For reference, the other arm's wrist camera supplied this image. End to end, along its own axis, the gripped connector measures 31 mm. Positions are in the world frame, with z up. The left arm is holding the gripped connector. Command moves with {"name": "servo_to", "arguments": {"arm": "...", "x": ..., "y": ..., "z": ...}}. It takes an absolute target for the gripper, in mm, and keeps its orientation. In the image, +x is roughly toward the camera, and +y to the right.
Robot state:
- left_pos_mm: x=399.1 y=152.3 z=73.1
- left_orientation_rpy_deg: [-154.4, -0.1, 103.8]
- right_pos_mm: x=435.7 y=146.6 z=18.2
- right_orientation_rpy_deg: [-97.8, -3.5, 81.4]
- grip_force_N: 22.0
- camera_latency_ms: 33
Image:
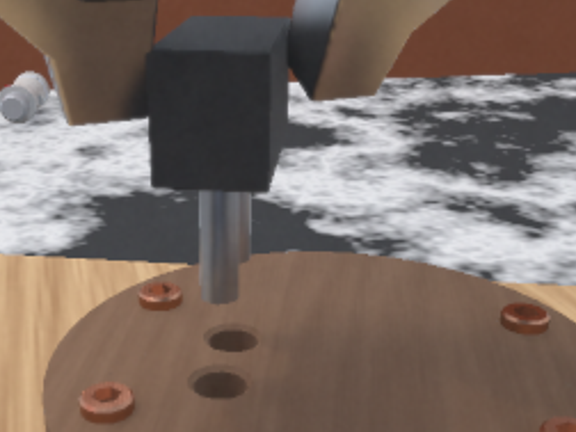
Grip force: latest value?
22.0 N

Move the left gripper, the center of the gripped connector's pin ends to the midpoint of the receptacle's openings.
{"name": "servo_to", "arguments": {"arm": "left", "x": 399.4, "y": 152.2, "z": 60.9}}

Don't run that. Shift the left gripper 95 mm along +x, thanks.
{"name": "servo_to", "arguments": {"arm": "left", "x": 494.1, "y": 152.3, "z": 73.1}}
